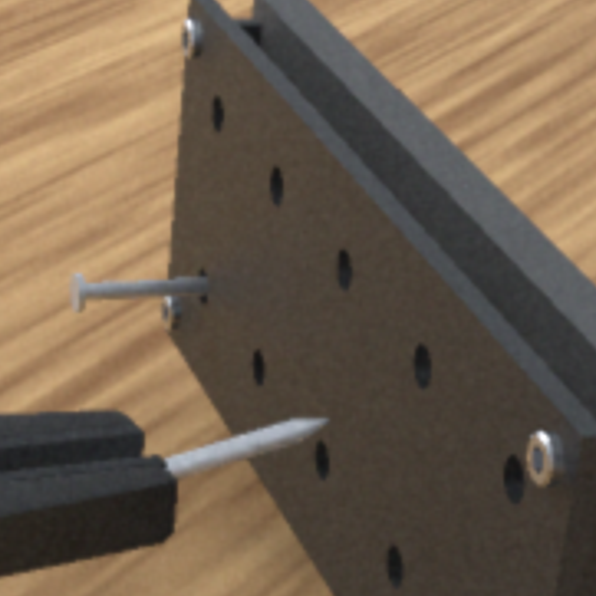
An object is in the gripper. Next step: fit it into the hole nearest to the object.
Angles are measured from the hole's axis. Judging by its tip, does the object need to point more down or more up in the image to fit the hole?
down

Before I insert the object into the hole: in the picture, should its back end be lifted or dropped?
Lifted

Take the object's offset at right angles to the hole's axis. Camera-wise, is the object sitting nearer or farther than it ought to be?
nearer

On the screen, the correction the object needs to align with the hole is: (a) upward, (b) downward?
(a) upward

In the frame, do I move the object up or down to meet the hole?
up
